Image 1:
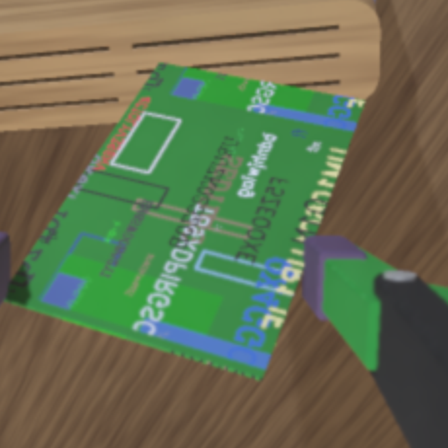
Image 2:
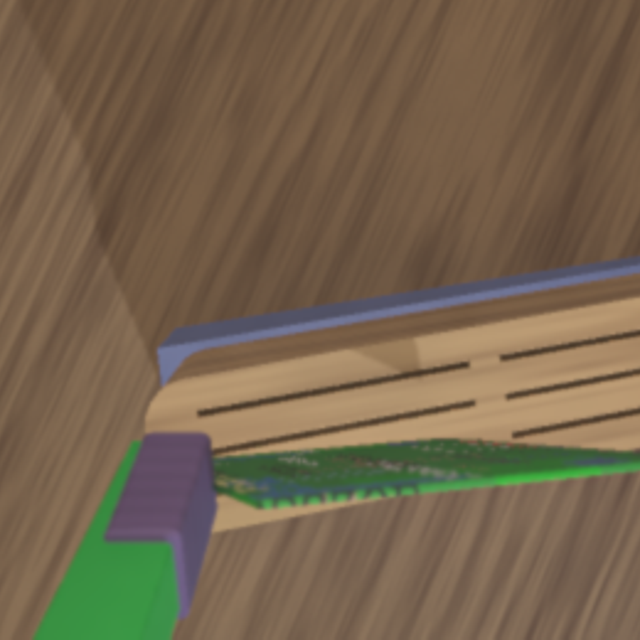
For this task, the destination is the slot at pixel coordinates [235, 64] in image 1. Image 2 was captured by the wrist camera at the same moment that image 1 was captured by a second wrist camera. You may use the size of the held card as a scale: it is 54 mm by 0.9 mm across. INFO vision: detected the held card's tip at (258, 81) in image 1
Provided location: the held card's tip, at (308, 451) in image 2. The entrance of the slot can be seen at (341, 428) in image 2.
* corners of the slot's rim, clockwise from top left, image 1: (139, 70), (335, 53), (335, 58), (140, 74)
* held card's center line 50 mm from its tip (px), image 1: (189, 211)
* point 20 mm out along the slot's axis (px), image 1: (231, 96)
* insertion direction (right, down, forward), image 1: [0.15, -0.57, 0.81]
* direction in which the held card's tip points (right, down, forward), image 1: [0.39, -0.67, 0.62]
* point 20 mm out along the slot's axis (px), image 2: (343, 455)
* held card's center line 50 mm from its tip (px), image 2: (395, 464)
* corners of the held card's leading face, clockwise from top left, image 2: (166, 460), (436, 438), (437, 443), (166, 466)
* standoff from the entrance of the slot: 12.3 mm
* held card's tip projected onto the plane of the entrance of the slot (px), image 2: (309, 435)
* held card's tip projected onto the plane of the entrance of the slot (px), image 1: (259, 61)

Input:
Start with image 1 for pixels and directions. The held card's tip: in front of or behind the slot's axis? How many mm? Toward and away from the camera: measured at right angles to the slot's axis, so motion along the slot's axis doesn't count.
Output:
in front, 1.2 mm

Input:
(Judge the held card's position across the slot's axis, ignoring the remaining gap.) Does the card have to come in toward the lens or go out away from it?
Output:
out

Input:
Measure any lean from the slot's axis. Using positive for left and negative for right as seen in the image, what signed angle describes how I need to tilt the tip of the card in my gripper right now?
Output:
15°

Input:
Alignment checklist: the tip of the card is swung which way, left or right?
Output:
right

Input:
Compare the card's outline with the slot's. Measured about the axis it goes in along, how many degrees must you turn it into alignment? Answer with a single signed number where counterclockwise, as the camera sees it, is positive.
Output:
+8 degrees

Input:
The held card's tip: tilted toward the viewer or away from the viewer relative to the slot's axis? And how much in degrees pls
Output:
toward, 12°

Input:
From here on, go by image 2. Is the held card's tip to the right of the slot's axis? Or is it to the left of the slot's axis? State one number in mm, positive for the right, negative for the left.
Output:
-6.3
